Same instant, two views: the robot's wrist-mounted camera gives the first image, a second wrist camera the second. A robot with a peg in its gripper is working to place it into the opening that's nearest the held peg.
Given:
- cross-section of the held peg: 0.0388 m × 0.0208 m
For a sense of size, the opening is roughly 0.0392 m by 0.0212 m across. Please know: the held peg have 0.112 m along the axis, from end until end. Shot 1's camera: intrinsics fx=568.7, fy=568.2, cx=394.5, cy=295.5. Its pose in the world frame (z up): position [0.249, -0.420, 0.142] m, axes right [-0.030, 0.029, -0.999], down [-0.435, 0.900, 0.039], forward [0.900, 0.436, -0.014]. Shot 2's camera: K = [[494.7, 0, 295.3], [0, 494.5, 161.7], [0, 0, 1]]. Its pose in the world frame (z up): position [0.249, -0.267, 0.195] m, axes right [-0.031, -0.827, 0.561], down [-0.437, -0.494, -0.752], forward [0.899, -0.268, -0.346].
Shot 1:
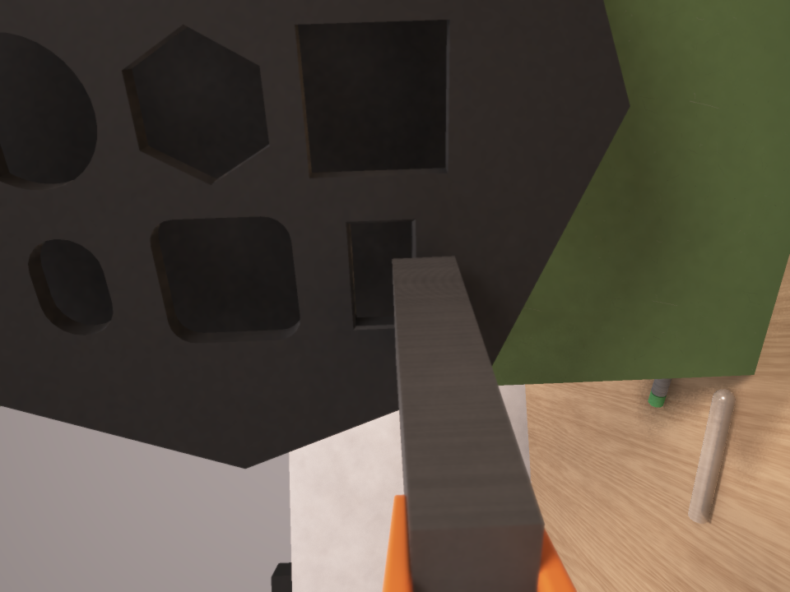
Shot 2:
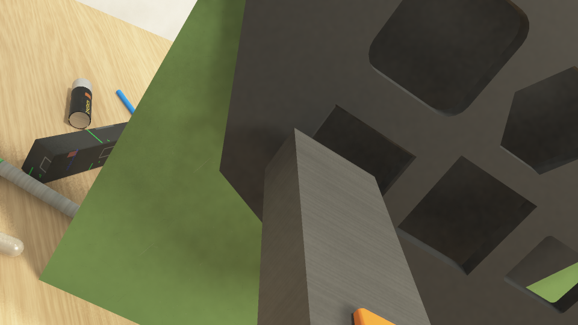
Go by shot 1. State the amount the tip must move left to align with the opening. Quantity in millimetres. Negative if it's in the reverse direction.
13.1
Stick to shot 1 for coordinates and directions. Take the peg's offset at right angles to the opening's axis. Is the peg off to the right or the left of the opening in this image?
The right
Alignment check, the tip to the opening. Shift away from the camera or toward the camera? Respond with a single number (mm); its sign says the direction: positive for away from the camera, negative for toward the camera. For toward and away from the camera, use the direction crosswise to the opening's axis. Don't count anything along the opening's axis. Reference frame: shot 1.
-11.2
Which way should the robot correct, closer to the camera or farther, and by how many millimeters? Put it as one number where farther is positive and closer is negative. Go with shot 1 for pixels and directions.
-11.2 mm
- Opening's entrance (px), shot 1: (383, 277)
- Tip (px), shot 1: (424, 309)
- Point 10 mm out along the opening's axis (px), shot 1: (383, 289)
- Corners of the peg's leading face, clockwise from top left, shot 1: (392, 258), (454, 256), (453, 355), (396, 358)
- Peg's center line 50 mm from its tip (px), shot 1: (438, 394)
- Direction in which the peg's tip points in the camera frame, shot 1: [-0.03, -0.43, 0.90]
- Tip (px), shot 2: (320, 172)
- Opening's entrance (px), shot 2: (359, 153)
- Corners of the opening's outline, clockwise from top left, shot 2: (336, 107), (413, 157), (381, 195), (304, 148)
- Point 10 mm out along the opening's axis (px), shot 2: (363, 164)
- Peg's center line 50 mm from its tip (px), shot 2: (332, 246)
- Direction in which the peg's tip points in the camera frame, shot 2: [-0.03, -0.44, 0.90]
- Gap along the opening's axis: 5.8 mm
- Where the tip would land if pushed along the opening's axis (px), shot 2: (319, 166)
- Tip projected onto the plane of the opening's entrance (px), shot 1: (422, 302)
